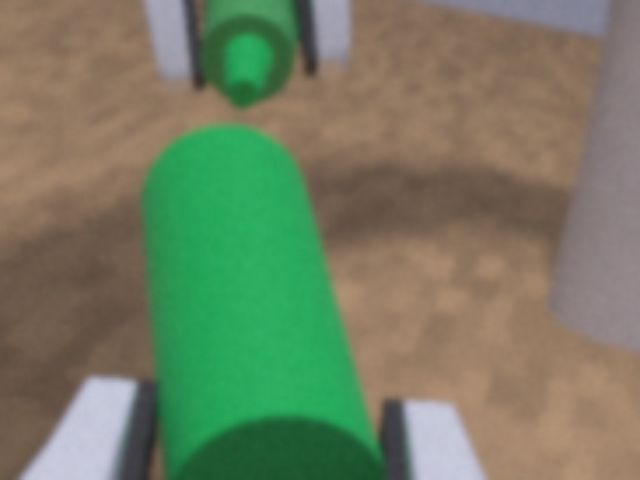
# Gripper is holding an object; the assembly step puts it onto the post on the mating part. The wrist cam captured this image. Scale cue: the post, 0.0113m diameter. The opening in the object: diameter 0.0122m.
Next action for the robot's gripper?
Swing the object's rear end 8.2° left and 3.4° away from the camera, pivoting on its leading end. Move the object 0.6 mm right and 1.6 mm away from the camera. Then push it straight on.
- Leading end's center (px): (222, 200)
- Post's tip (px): (243, 94)
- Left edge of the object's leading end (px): (140, 194)
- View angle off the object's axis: 26.8°
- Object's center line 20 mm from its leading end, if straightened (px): (205, 324)
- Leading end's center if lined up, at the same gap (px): (227, 217)
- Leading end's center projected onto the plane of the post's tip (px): (239, 79)
